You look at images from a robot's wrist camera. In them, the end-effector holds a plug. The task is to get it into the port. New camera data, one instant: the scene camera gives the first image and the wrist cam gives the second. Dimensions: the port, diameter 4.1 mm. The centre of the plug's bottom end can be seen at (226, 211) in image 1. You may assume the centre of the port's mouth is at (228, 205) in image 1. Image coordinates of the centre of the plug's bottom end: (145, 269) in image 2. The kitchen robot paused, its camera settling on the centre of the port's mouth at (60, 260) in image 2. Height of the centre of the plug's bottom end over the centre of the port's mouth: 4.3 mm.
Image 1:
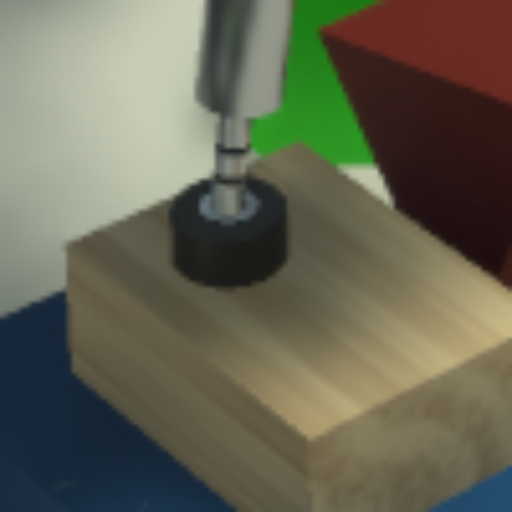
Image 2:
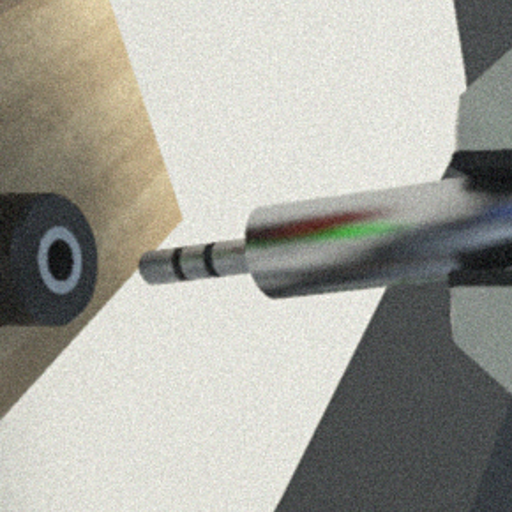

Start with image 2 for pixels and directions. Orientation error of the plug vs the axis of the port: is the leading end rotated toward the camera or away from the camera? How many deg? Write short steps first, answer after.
If it were straight, the plug would be seen about 58° from end-on
It's seen about 55° from end-on
Its back end leans 58 - 55 = 3° toward the camera, so its leading end points away from the camera
Answer: Away, 3°
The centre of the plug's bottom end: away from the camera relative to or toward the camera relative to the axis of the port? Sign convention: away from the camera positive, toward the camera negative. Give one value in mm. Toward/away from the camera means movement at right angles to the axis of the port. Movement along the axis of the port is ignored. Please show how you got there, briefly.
Image 2: leading end at (145, 269), port at (60, 260)
Image 1: leading end at (226, 211), port at (228, 205)
Let g be the gap along the axis, d the offset away from image 2's camera, and s the offset downward in image 2
s ≈ 0.8 mm
In image 2 it looks 7.8 mm out along the axis: 0.81 g + 0.58 d = 7.8
In image 1 it looks -0.6 mm out along the axis: 0.82 g - 0.57 d - 0.04 s = -0.6
Solving: g = 4.4 mm, d = 7.3 mm
Answer: 7.3
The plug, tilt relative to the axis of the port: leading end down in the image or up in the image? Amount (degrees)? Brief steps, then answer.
Leading end at (145, 269)
30 mm back along its center line: (422, 233)
If it were straight, that would be at (431, 271)
The difference has a component of 37.9 px up in the image
At about 10.59 px/mm, that's 37.9 / 10.59 = 3.6 mm
Its back end leans asin(3.6 / 30) = 7° that way, so its leading end points down in the image
Answer: Down, 7°
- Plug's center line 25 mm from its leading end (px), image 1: (248, 3)
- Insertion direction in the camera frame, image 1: [-0.06, 0.89, 0.46]
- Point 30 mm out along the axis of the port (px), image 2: (360, 262)
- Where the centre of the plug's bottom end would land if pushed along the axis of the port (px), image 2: (107, 268)
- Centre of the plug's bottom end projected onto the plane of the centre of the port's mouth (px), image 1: (226, 245)
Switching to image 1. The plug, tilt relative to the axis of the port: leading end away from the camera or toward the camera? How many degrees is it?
Toward, 4°
